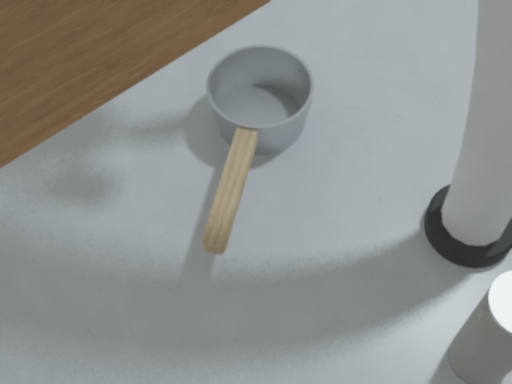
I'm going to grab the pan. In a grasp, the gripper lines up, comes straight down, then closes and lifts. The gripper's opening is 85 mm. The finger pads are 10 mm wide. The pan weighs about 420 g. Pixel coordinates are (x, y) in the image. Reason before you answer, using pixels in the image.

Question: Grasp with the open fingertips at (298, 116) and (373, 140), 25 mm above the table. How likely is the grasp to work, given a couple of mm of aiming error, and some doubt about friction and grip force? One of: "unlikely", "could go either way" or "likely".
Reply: Way in: clear.
The fingers overlap it by 34 mm from their tips.
Width at the pads: 6 mm
Once gripped, the pads press on it about 5° from head-on.
Weight: about 420 g
Center of mass: (258, 113), 53 mm horizontally from the middle of where it's gripped
The pads can hold that.
Answer: likely
